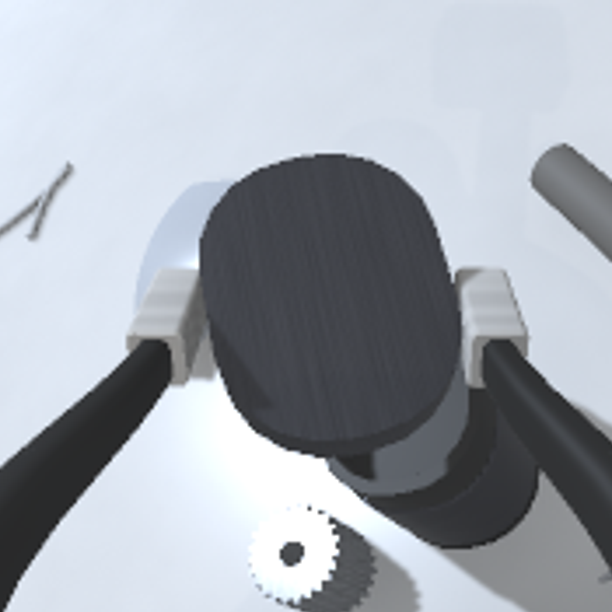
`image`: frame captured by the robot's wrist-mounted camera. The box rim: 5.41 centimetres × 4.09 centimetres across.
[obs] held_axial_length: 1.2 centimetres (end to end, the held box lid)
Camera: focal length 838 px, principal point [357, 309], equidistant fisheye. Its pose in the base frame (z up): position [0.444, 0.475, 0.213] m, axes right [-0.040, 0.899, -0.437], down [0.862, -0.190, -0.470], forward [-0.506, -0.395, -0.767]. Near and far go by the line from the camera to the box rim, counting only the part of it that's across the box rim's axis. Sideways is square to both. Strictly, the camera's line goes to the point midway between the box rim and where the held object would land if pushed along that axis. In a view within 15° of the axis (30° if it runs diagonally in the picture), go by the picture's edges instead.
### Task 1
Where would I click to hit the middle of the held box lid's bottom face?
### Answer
[329, 312]

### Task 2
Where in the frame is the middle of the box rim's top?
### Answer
[396, 385]

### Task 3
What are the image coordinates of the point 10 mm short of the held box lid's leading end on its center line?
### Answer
[327, 290]

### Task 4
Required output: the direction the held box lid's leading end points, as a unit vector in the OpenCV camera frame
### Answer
[0.00, 0.42, 0.91]

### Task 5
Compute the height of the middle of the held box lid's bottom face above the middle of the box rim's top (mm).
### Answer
39.2 mm

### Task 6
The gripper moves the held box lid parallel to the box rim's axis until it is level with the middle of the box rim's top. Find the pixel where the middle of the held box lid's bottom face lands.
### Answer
[407, 390]

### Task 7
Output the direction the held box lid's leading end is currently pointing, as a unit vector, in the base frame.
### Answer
[-0.10, -0.44, -0.89]

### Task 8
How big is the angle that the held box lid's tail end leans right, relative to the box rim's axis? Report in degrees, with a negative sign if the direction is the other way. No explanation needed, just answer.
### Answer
16

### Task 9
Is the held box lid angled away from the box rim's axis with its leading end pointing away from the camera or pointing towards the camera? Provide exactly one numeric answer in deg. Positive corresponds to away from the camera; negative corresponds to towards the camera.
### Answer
22

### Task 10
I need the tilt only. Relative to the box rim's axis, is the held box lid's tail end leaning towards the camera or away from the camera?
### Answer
towards

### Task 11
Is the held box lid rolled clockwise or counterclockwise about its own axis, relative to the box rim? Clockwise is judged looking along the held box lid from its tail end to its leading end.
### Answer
counterclockwise

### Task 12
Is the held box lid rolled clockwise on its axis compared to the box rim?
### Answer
no

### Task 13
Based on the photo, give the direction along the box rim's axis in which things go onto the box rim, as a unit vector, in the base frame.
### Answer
[0.00, 0.00, -1.00]

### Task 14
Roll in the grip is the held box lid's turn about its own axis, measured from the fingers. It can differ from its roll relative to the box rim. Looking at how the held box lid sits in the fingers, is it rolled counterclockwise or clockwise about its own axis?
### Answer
counterclockwise

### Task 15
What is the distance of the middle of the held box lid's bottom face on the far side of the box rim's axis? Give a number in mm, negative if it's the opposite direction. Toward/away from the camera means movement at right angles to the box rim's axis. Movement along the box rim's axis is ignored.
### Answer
-3.2

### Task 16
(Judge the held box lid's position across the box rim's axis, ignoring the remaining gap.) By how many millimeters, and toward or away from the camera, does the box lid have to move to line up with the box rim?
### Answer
3.2 mm away from the camera.
